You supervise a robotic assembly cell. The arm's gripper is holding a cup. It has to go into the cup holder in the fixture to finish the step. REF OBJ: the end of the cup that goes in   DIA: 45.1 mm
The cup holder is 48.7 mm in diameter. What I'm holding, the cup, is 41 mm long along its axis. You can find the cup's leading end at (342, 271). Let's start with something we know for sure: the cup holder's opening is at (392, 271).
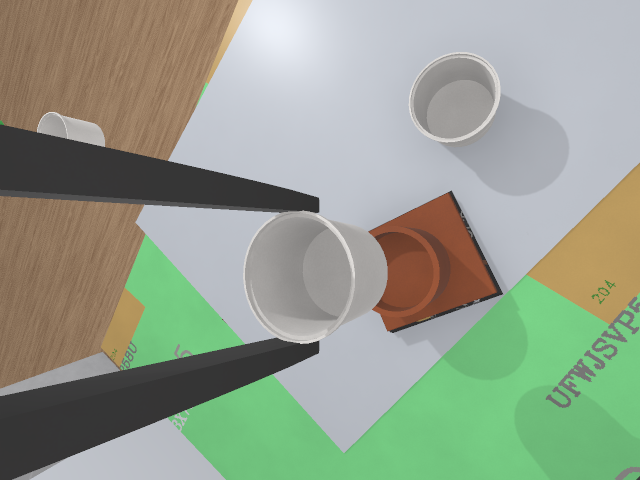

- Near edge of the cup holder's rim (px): (432, 263)
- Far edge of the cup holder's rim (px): (356, 279)

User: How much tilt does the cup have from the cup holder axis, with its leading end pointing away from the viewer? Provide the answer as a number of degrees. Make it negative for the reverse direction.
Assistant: -2

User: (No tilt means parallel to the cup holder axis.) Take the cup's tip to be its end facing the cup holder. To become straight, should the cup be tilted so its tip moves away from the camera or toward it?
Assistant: It should be tilted so its tip moves away from the camera.
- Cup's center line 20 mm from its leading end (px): (321, 273)

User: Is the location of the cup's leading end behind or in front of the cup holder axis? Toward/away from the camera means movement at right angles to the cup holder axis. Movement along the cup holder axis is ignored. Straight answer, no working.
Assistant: Behind

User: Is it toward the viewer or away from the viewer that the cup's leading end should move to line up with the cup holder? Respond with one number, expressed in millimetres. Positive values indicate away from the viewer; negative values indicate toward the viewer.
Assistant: -4.8
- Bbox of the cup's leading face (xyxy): [302, 223, 387, 318]
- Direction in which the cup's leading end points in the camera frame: [0.49, 0.02, 0.87]

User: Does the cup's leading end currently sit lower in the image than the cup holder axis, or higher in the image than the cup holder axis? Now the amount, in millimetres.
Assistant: Higher, 5.8 mm

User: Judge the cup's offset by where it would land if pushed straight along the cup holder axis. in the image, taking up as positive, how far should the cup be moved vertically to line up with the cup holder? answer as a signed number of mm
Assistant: -5.8 mm
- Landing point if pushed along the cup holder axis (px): (383, 263)
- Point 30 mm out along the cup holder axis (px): (376, 275)
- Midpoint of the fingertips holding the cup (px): (311, 274)
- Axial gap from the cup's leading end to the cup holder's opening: 62.4 mm
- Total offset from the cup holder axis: 7.6 mm
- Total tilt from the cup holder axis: 3°
